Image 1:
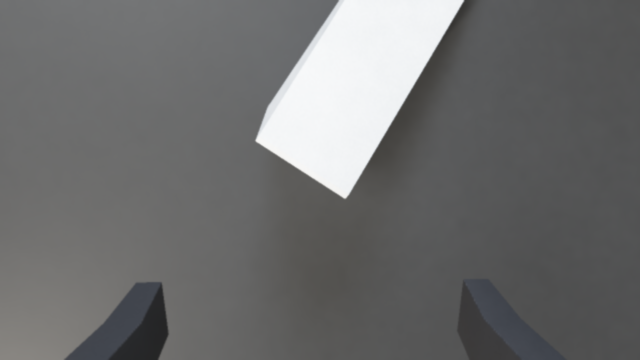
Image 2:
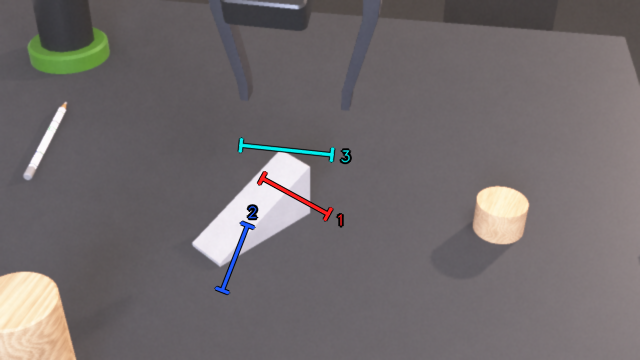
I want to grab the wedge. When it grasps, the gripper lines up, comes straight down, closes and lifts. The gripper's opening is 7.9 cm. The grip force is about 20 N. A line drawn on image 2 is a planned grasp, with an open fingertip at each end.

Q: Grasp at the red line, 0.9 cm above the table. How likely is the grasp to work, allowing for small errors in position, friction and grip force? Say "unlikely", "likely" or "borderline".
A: likely
